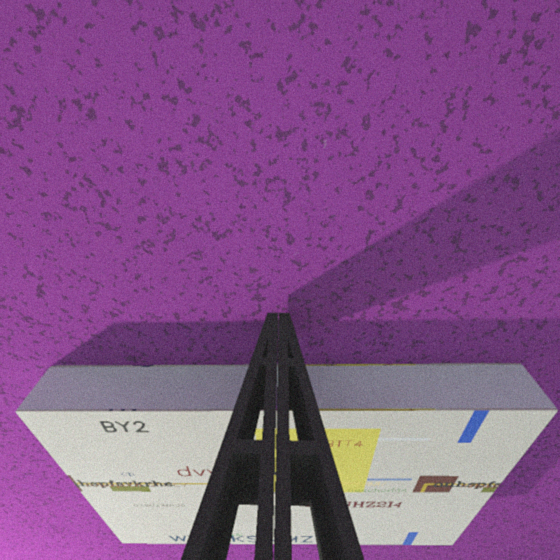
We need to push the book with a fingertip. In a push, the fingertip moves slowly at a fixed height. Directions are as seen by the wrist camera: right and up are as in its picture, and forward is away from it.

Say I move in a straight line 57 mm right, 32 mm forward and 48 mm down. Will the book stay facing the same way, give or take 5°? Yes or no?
No

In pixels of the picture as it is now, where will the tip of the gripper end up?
(398, 420)

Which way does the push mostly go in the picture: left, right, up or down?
right

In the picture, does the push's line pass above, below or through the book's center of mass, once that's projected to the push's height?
Above it
